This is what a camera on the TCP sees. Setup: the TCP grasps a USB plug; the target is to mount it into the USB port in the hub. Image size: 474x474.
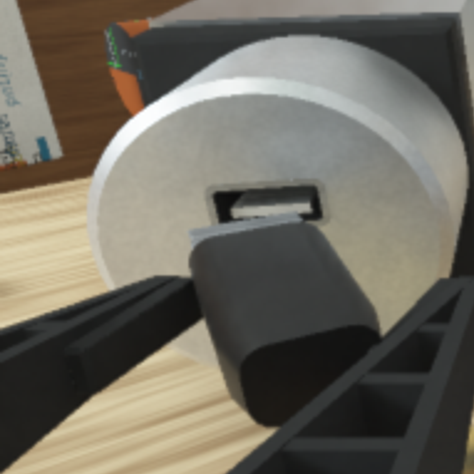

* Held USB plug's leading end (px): [247, 236]

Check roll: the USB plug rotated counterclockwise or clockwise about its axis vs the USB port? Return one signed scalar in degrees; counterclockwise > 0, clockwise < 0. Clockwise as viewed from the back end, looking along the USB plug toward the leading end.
0
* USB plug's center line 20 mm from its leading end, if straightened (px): [200, 300]
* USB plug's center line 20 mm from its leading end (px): [274, 290]

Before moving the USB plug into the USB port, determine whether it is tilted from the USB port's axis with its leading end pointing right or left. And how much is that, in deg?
20° left

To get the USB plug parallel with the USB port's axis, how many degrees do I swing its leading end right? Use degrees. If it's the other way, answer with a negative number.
+20
